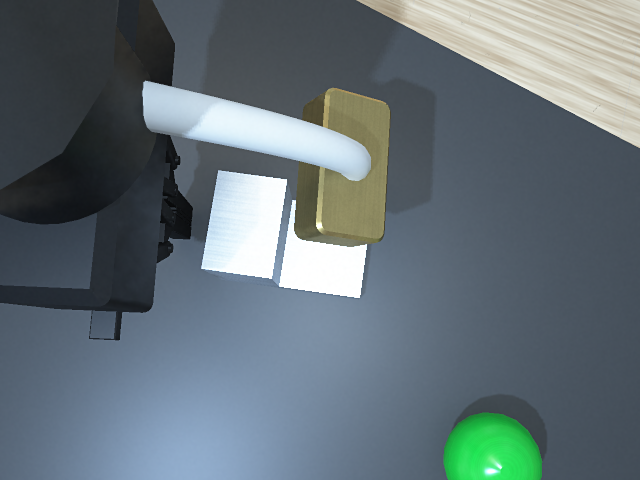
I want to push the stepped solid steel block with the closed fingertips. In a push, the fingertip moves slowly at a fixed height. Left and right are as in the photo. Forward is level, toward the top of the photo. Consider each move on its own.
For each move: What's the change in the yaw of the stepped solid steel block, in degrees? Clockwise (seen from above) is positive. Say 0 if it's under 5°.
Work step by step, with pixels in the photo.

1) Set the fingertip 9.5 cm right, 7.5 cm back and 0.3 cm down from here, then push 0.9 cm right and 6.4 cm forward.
Center of mass: (267, 236)
Path: (350, 356) to (365, 242)
Looking along the push, its line passes 5.3 cm right of the center of mass.
Pushing on the right turns it counterclockwise.
Answer: -35

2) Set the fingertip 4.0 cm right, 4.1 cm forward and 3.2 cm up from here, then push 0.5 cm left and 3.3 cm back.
Center of mass: (267, 236)
Path: (247, 135) to (236, 196)
Looking along the push, its line passes 1.7 cm right of the center of mass.
Pushing on the right turns it counterclockwise.
Answer: -16
